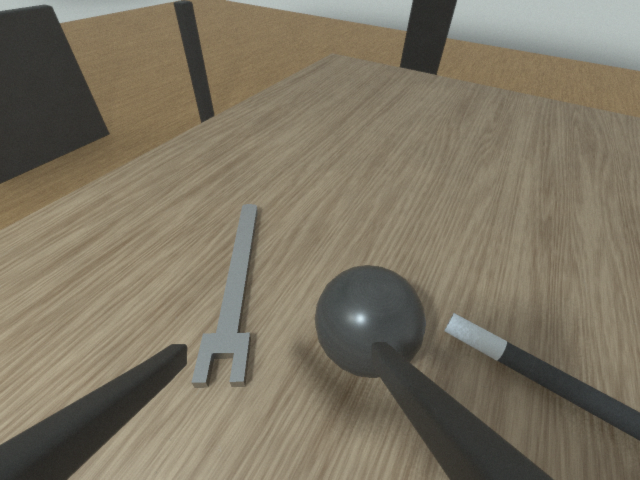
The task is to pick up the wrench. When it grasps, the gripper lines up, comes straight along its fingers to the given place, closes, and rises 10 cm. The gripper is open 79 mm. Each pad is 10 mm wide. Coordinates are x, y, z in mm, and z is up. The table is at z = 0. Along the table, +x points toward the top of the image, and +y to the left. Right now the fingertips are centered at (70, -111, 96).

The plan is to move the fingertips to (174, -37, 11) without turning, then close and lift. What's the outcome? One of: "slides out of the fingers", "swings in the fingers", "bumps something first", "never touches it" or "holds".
holds

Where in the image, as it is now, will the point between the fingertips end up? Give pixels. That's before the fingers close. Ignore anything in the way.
(208, 279)

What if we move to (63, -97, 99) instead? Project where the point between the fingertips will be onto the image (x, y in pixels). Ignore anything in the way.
(244, 367)

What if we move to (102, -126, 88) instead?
(317, 302)

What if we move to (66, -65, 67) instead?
(188, 386)

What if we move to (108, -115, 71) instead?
(295, 310)

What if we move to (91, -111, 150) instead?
(278, 230)

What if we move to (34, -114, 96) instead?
(281, 450)

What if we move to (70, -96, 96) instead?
(246, 353)
